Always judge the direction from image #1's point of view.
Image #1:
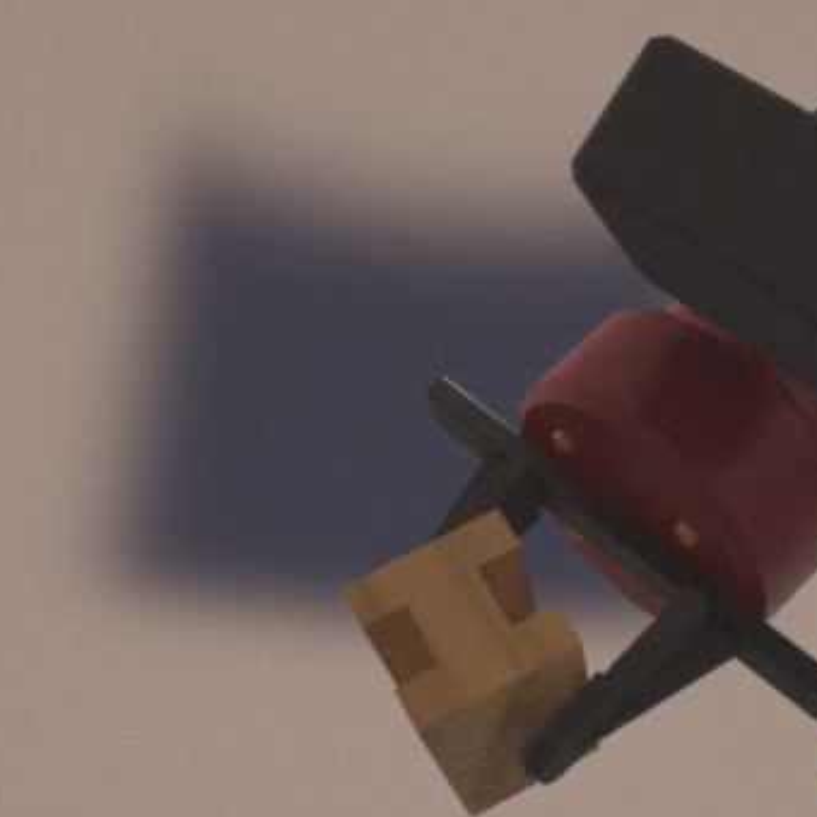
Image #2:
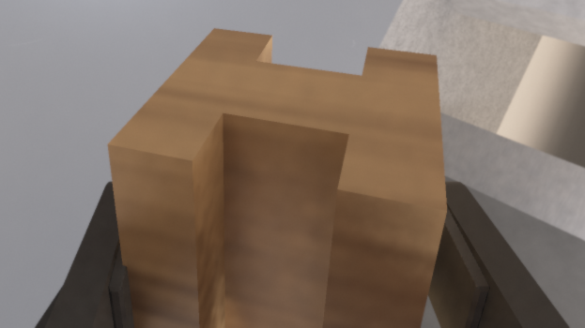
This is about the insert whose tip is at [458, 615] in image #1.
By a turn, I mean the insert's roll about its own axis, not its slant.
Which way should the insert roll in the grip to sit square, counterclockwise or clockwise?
counterclockwise
